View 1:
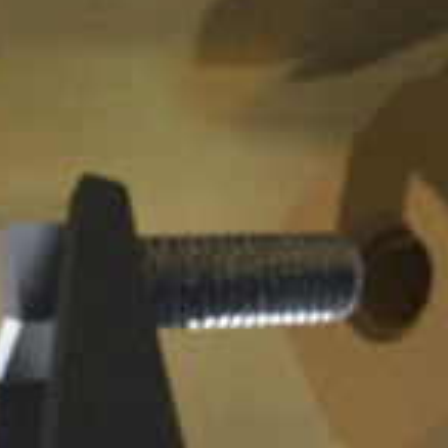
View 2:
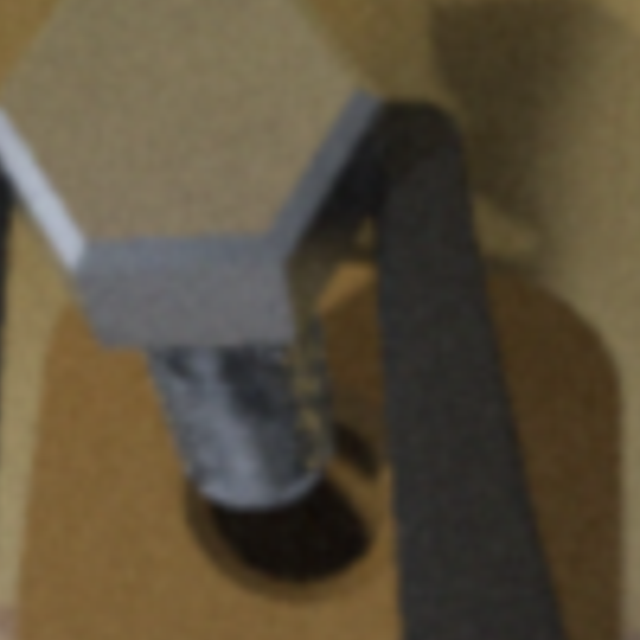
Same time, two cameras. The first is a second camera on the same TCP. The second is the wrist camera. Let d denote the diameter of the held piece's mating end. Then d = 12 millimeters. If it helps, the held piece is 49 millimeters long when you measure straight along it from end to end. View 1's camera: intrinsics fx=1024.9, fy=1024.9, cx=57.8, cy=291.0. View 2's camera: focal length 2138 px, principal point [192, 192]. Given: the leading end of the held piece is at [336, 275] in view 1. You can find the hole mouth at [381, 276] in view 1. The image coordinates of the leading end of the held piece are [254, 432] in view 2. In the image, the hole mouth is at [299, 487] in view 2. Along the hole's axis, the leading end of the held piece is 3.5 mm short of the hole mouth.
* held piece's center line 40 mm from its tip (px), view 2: [194, 176]

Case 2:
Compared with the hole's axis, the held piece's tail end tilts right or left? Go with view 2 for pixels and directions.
left

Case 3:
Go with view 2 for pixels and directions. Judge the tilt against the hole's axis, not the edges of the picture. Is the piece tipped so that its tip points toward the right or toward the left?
Its tip points toward the right.

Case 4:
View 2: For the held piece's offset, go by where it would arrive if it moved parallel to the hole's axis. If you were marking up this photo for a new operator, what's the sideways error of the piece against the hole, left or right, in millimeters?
Left, 4 mm

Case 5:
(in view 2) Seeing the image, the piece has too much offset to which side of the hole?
The left
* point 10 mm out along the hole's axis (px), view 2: [306, 441]
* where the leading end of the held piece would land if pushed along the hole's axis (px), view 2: [253, 448]

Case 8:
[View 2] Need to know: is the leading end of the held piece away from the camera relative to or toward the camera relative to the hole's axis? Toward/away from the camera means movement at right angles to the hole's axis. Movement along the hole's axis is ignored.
away

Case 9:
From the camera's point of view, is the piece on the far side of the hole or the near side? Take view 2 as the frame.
The far side
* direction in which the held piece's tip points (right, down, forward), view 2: [0.11, 0.46, 0.88]
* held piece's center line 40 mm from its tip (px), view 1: [53, 286]
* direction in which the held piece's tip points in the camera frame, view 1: [0.93, -0.04, 0.36]
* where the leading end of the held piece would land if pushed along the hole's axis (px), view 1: [356, 276]
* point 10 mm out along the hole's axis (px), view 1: [321, 274]

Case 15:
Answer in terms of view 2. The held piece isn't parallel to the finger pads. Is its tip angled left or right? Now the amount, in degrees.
right, 6 deg
